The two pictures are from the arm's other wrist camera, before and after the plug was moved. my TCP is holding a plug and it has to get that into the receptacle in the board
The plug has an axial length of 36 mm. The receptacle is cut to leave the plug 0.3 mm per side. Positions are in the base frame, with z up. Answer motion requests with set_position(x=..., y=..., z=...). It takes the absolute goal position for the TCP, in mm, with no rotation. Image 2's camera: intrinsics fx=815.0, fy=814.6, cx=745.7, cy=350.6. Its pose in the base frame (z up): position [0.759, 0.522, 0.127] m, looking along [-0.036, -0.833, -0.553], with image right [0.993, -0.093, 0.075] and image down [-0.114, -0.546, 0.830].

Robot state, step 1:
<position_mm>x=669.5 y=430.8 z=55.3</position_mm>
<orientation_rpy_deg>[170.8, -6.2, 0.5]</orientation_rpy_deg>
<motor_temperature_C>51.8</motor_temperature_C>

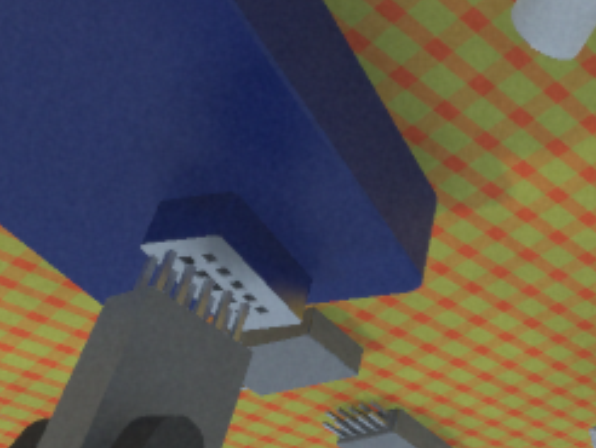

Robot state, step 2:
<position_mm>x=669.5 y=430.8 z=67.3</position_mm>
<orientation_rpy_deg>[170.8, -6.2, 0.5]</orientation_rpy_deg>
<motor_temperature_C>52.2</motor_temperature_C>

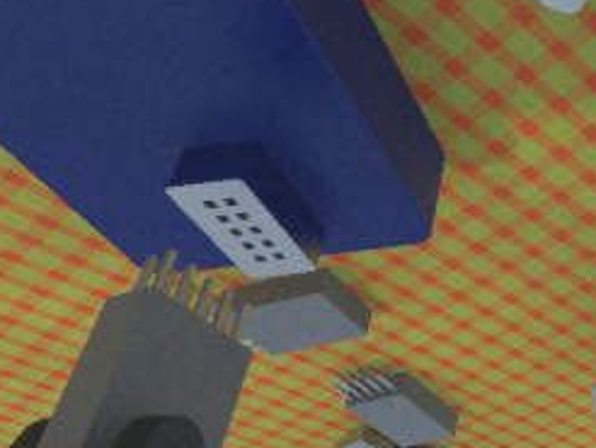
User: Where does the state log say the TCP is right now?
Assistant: x=669.5 y=430.8 z=67.3
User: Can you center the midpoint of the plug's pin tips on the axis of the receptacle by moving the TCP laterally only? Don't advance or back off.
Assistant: set_position(x=669.5, y=425.9, z=67.3)
